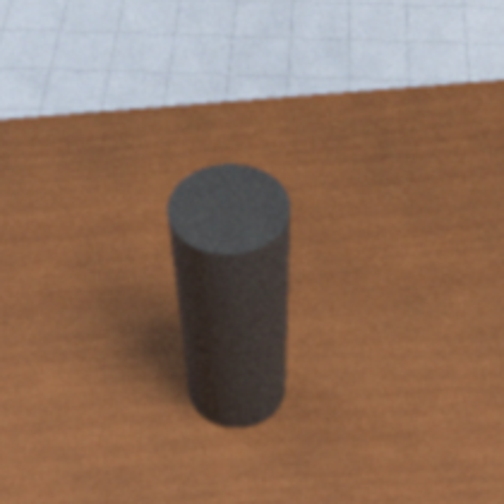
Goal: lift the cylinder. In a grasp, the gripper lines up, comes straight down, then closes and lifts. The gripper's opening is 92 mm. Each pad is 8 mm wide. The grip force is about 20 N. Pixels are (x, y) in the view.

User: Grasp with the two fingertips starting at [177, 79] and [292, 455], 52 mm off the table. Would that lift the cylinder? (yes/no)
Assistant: yes
